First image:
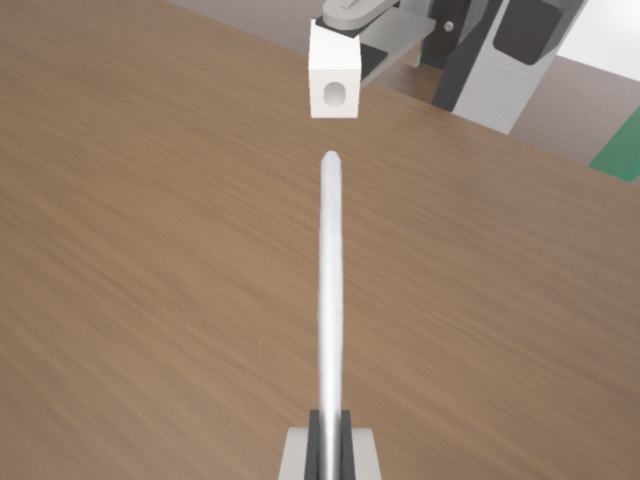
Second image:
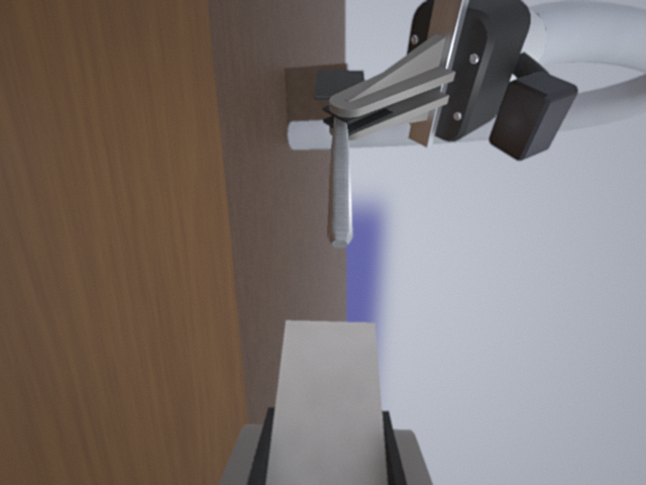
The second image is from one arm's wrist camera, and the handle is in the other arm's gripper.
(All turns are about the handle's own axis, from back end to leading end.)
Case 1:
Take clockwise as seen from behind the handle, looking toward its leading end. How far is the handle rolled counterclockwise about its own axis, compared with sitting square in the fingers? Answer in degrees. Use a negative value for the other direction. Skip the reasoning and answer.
0

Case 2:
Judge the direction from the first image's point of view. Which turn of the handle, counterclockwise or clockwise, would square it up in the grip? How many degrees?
0°

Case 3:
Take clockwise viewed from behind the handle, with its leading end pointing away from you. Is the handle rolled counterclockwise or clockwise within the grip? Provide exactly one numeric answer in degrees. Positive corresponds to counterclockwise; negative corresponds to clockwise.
0
